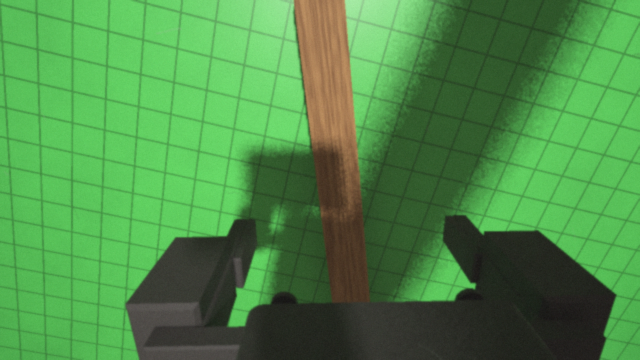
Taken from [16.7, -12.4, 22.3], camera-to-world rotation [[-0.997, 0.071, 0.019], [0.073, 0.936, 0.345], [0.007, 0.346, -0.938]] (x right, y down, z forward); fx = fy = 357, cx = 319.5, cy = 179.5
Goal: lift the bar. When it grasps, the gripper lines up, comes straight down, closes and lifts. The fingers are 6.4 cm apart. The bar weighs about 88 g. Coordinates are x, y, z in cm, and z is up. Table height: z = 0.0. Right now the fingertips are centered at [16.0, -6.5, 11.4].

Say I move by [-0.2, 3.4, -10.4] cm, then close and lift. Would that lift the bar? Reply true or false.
true

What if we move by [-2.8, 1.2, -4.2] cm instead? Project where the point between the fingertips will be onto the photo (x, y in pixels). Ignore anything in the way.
[404, 204]

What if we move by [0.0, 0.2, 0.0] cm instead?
[350, 233]

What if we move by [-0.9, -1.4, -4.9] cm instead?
[357, 149]

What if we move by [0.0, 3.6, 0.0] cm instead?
[354, 314]
